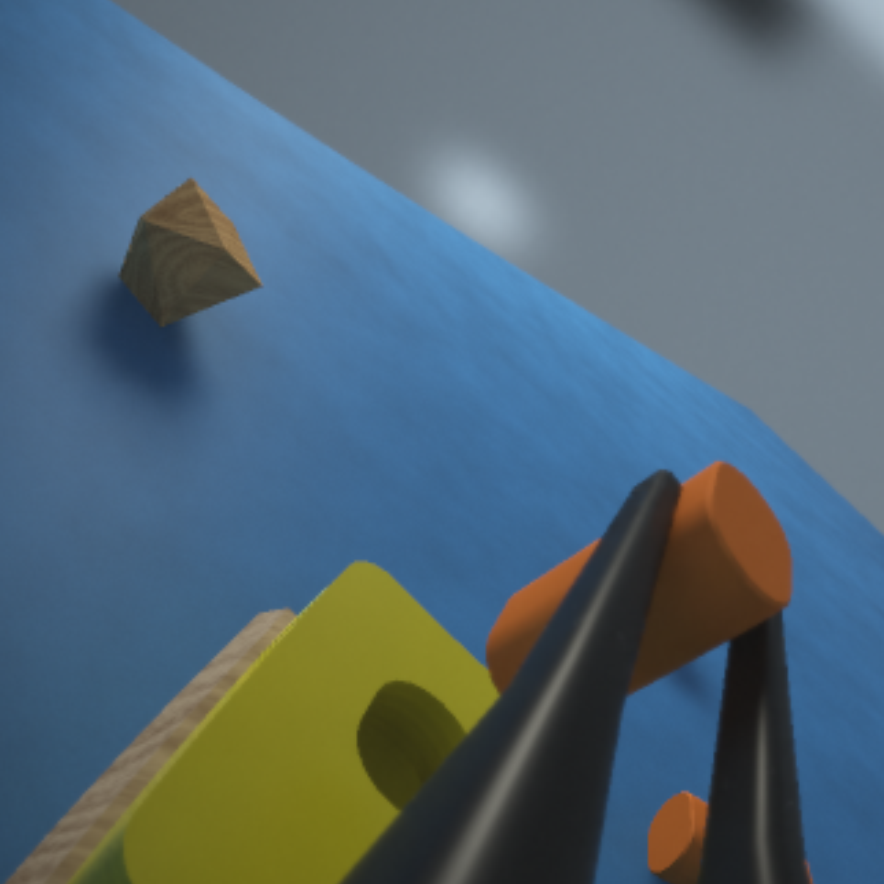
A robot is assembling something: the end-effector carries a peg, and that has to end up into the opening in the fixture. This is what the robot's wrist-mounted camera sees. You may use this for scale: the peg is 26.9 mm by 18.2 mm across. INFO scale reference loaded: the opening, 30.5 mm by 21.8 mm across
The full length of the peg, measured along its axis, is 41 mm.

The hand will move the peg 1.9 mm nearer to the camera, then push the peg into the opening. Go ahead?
No. Tilt the peg's back end 7° toward the top of the picture and 9° further from the camera, pivoting on its tip. Then make that move, and push it straight in.
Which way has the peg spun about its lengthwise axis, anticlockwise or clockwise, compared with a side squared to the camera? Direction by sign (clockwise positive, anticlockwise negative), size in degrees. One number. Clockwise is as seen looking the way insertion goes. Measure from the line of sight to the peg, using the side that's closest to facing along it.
-21
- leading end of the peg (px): (537, 660)
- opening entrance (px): (419, 750)
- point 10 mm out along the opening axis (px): (457, 720)
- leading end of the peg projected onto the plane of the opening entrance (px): (426, 748)
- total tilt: 12°
